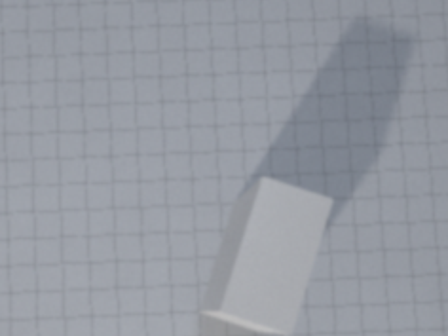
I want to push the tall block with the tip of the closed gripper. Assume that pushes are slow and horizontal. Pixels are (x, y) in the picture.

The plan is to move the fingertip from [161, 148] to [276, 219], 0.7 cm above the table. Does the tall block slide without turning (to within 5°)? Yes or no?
No
